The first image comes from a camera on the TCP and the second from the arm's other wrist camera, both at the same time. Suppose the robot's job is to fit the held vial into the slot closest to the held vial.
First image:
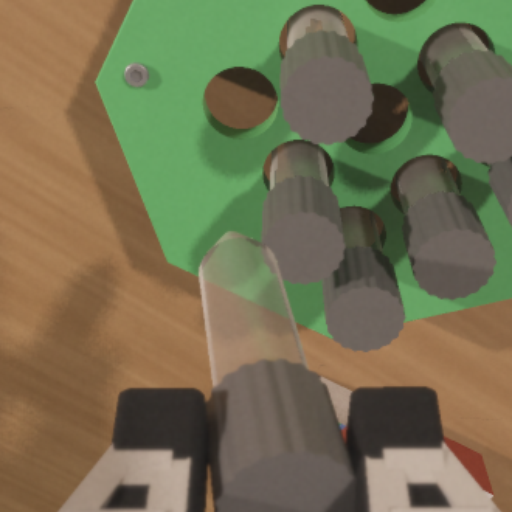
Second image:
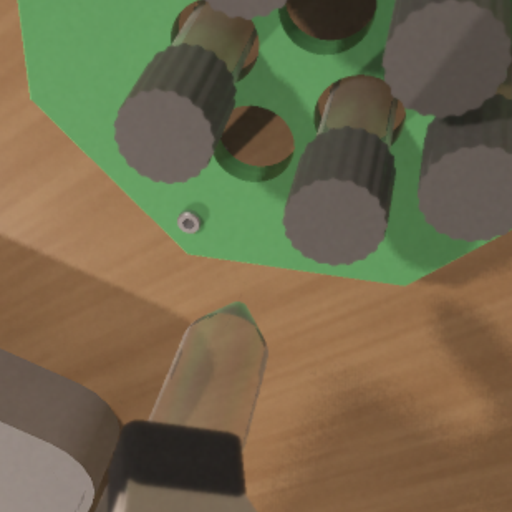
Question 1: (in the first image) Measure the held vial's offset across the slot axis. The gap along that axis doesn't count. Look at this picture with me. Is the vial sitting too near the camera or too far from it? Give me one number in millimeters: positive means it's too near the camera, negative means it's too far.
-6.5 mm
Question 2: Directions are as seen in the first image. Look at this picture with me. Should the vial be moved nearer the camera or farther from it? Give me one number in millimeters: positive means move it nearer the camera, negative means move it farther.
+6.5 mm
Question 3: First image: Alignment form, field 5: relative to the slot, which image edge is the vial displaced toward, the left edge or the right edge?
Right edge
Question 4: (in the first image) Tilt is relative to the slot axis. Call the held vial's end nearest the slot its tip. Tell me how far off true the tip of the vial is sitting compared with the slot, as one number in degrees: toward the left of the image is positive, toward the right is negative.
8°
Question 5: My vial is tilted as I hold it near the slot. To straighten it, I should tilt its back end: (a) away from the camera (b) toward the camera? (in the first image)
a
